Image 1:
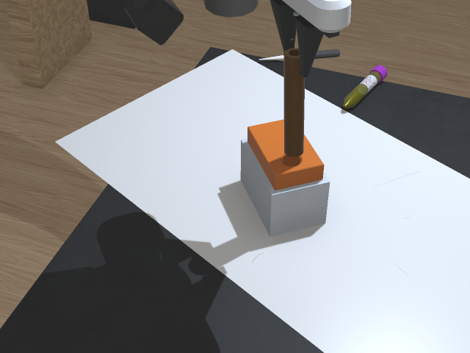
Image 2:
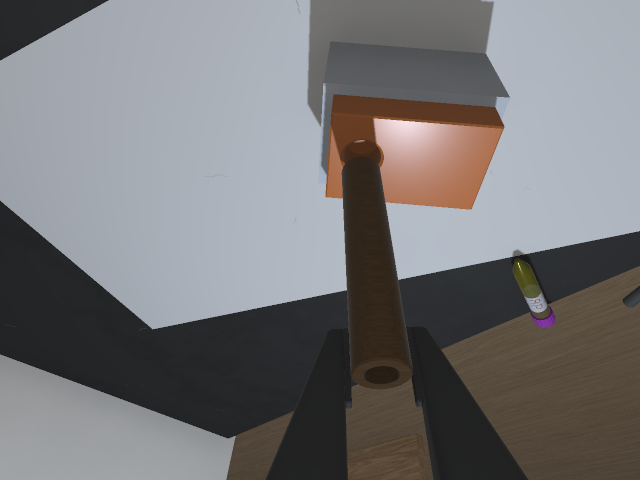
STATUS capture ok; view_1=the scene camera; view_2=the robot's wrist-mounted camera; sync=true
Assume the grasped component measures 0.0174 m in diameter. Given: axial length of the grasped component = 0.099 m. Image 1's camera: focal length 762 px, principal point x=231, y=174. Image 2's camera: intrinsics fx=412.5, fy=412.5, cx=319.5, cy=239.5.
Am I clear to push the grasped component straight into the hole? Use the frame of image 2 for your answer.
Not yet. Tilt the grasped component's rear end 4° left, pivoting on its tip. Shift the grasped component 2 mm toward the camera. Then slide it straight in.
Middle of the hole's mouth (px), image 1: x=291, y=159
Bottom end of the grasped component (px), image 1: x=293, y=151
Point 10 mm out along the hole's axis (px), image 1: x=291, y=150
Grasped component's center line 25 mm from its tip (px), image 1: x=294, y=127
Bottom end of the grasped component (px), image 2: x=360, y=173
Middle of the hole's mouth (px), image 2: x=361, y=158
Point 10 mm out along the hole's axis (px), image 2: x=361, y=170
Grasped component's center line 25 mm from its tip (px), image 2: x=364, y=208
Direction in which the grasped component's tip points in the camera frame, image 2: [0.01, -0.69, 0.72]
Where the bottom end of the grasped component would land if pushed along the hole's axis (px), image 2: x=361, y=161
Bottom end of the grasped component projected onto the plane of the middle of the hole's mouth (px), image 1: x=293, y=158
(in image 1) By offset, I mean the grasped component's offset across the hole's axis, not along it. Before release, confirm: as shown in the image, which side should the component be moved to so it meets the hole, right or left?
Left
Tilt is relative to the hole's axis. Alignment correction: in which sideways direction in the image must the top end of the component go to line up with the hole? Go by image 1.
Right
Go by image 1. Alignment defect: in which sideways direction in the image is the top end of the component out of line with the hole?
Left
